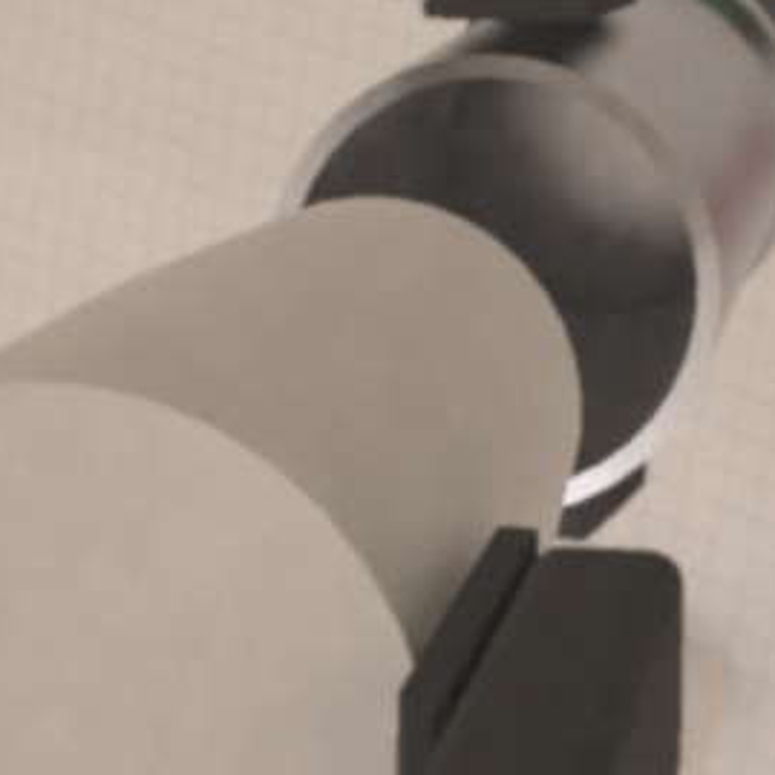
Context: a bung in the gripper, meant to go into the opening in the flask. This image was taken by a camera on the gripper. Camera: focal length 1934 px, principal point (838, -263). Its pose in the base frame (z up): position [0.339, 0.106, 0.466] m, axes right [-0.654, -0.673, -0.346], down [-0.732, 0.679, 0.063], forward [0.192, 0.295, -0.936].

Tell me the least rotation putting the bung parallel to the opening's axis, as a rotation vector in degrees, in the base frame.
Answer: [0, 0, 0]
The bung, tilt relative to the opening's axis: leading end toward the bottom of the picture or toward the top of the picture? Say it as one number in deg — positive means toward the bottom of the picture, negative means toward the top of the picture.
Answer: 0
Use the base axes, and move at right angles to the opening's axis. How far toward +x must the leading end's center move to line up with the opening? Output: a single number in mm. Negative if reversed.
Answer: 0
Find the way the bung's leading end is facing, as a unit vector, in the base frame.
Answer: [0.15, 0.24, -0.96]
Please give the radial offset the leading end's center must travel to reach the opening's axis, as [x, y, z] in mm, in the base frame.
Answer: [-0.4, -1.5, -0.4]
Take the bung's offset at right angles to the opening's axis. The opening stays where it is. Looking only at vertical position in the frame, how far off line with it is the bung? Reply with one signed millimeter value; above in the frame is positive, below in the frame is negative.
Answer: -1 mm
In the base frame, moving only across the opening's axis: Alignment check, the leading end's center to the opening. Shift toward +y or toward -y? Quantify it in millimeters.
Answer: -y, 2 mm
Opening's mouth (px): (490, 285)
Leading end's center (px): (374, 405)
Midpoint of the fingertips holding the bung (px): (148, 620)
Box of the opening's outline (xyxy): [288, 78, 696, 491]
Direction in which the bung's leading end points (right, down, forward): [0.08, -0.01, 1.00]
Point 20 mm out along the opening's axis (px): (405, 383)
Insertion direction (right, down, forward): [0.08, -0.01, 1.00]
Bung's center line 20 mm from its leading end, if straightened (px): (245, 551)
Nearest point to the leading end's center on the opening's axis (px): (398, 392)
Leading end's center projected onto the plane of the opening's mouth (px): (470, 296)
